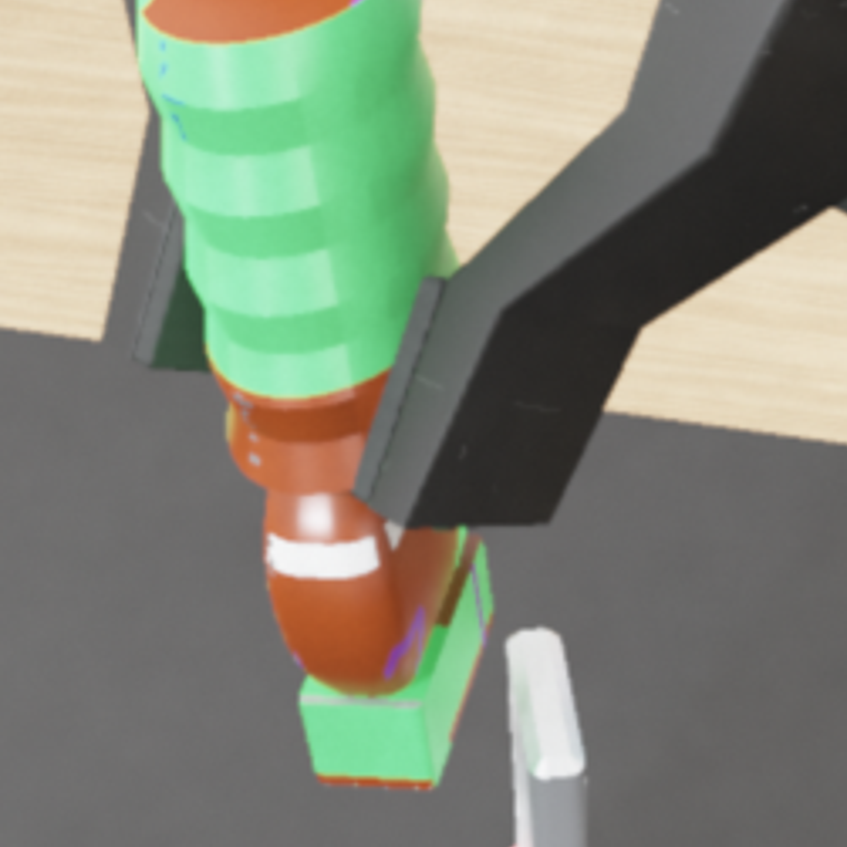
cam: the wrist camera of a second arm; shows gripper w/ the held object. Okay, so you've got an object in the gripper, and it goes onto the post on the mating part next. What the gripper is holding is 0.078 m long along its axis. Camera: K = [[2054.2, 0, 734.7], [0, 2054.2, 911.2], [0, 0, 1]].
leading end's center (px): (410, 696)
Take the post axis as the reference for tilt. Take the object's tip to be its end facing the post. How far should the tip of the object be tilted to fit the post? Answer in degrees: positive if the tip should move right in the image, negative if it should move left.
-4°
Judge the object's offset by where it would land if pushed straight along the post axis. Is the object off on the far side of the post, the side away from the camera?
No
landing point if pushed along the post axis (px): (411, 706)
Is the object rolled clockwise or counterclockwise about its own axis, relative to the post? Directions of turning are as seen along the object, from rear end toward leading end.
clockwise
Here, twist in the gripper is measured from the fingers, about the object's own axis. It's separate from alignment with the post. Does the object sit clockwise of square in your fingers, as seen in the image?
No
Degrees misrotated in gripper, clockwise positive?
-31°
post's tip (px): (544, 691)
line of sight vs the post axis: 48°
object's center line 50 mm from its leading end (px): (332, 276)
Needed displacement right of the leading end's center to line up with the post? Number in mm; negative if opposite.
+15
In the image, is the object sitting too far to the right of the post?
No
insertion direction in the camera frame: [-0.04, 0.67, 0.75]
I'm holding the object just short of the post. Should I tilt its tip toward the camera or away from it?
Away from the camera.
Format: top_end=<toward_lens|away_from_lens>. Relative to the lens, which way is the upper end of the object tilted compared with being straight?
top_end=away_from_lens
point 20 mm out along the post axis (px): (538, 549)
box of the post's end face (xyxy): [521, 630, 567, 756]
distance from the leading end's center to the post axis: 15 mm
